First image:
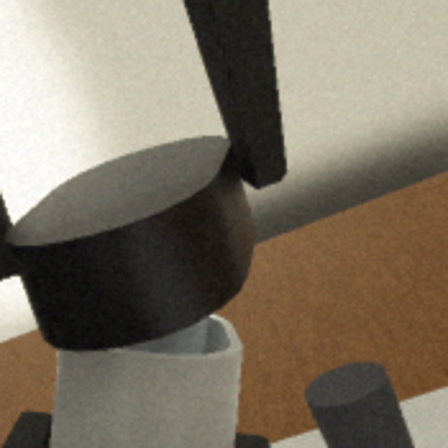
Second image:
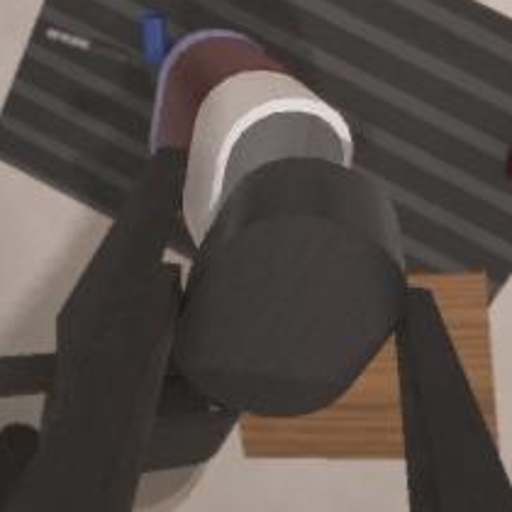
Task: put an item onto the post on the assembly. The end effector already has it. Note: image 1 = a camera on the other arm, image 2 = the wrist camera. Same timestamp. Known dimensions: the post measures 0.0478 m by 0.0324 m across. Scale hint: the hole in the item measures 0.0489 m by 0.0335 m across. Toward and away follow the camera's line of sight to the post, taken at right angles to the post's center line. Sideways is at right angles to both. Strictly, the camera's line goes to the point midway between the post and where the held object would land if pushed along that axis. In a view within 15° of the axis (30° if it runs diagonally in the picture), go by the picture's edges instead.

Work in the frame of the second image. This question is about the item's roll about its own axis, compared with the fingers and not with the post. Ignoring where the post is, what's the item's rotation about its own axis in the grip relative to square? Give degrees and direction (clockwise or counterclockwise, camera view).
23° clockwise
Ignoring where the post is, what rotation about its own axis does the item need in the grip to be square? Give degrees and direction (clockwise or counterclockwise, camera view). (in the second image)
23° counterclockwise
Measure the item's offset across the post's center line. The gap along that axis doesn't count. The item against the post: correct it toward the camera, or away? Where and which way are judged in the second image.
toward the camera
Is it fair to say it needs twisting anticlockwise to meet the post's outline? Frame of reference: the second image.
Yes
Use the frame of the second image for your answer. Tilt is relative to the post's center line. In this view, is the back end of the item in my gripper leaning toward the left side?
Yes
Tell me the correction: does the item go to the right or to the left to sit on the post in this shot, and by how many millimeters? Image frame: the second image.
To the right, 5 millimeters
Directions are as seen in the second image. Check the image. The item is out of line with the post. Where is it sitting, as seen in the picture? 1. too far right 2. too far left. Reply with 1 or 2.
2
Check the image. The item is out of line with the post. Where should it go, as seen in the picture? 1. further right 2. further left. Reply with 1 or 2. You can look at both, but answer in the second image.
1
